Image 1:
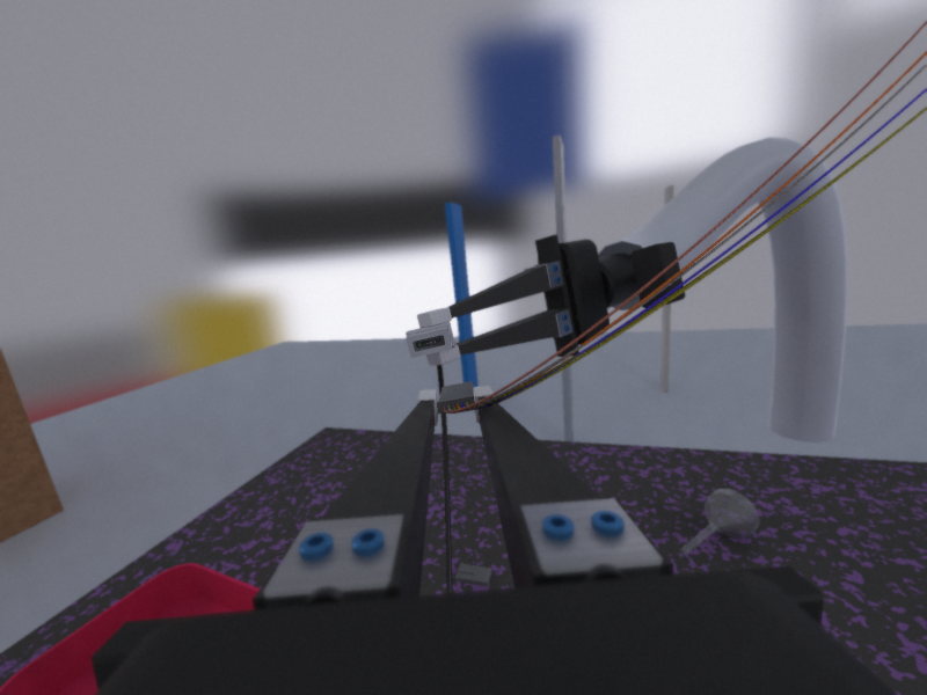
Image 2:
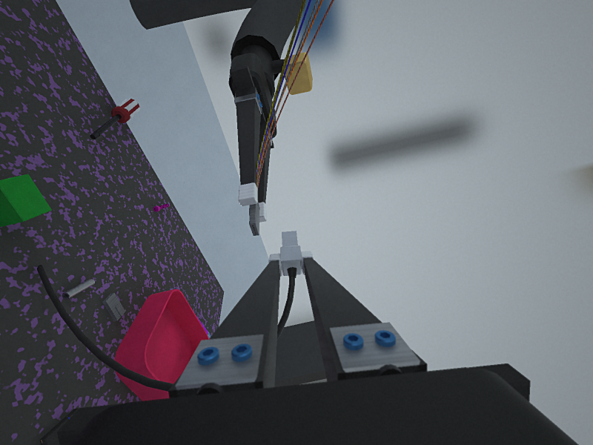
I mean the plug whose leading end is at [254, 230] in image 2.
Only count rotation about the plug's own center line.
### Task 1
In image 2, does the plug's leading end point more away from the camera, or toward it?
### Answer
toward
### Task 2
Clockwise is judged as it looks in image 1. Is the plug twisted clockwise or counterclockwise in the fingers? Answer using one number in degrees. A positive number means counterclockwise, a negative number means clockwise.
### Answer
8
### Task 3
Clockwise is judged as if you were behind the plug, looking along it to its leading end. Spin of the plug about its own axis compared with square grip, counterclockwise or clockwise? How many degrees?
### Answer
8° counterclockwise
